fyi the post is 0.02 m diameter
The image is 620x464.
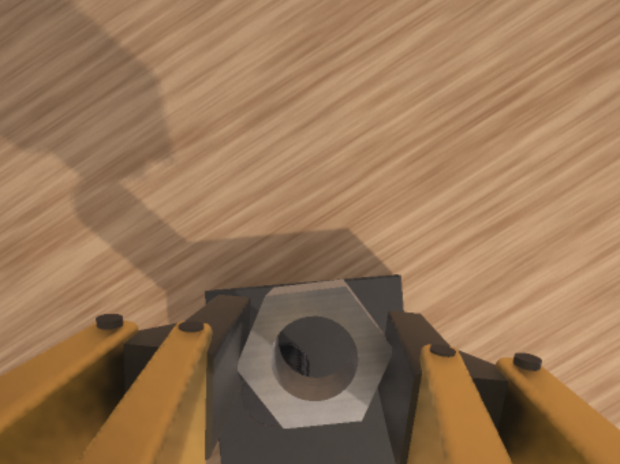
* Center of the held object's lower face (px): [315, 341]
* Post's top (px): [274, 394]
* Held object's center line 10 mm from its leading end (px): [314, 351]
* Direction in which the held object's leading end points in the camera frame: [0.04, -0.13, 0.99]
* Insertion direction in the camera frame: [0.03, -0.05, 1.00]
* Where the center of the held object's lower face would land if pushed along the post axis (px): [316, 338]
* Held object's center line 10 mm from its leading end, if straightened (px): [315, 348]
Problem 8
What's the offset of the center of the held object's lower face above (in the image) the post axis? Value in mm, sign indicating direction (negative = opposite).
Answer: 16.1
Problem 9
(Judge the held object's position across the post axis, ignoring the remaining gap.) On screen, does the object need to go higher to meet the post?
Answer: No
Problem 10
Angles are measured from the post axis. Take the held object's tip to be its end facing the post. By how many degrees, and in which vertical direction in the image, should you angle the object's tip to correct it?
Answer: 4.6° down
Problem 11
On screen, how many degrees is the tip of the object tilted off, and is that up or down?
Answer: 4.6°, up
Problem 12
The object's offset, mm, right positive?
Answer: 12.0 mm
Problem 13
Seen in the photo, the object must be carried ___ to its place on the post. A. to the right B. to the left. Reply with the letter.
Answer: B
